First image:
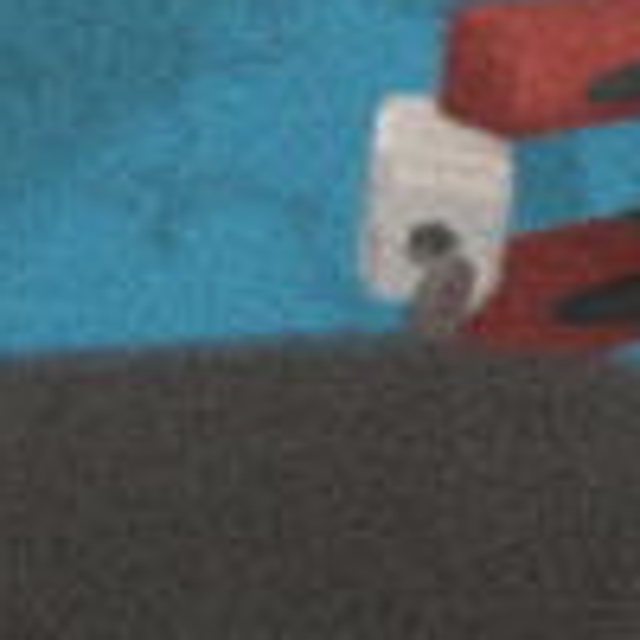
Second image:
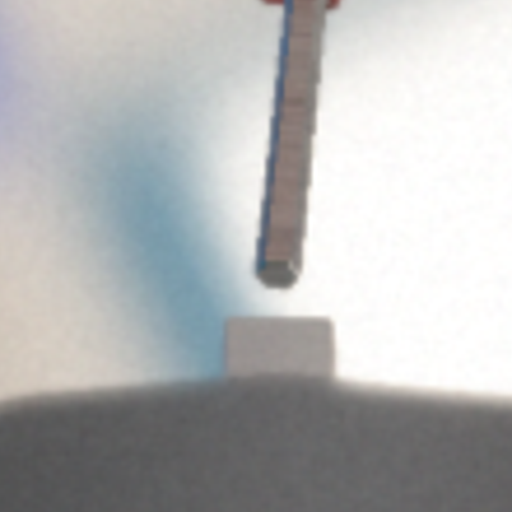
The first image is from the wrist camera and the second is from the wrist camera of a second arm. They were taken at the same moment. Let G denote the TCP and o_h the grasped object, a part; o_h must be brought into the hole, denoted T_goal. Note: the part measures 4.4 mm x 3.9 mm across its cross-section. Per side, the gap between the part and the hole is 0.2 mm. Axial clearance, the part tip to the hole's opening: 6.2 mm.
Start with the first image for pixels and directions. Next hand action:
Tilt the part's back end 5° right and 5° to the far side, pivoting on its tip. Shift the part 1.7 mm left. Then guide it straight in.

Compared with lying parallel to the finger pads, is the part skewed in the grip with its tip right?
Yes
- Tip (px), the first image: x=451, y=276
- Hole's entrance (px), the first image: x=432, y=247
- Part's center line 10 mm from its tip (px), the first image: x=438, y=307
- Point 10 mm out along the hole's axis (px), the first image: x=429, y=287
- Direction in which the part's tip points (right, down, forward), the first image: [0.12, -0.07, 0.99]
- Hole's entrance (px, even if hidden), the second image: x=279, y=346
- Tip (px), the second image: x=277, y=277
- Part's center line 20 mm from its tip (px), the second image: x=293, y=121
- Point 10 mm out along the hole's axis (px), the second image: x=279, y=254
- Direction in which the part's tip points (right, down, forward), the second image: [-0.08, 0.68, -0.73]
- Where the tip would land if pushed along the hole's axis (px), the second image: x=277, y=336
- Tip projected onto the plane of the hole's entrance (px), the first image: x=452, y=252

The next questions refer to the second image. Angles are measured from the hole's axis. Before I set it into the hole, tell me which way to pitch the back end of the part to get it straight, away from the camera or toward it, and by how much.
Toward the camera by 5°

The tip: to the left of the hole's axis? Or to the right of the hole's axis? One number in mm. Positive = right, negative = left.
-0.1
